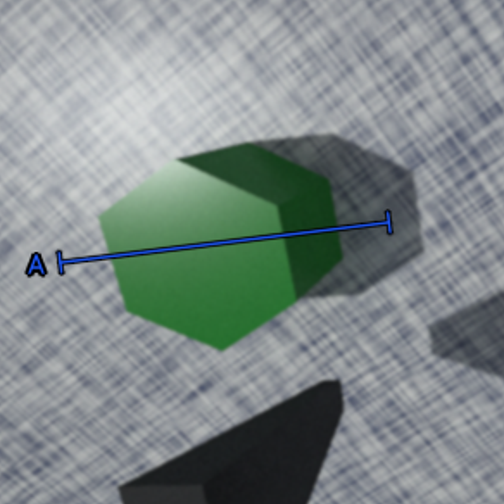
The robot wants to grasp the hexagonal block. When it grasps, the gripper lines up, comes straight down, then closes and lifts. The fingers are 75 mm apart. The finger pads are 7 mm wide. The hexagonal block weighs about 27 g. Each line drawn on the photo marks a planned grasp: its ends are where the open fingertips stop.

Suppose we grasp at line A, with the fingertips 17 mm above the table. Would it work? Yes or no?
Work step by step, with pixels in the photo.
Open fingertips: (60, 262) and (388, 222)
Way in: clear.
The fingers overlap it by 10 mm from their tips.
Width at the pads: 36 mm
Once gripped, the pads press on it head-on.
Weight: about 27 g
Center of mass: (236, 240), 1 mm horizontally from the middle of where it's gripped
The pads can hold that.
Answer: Yes
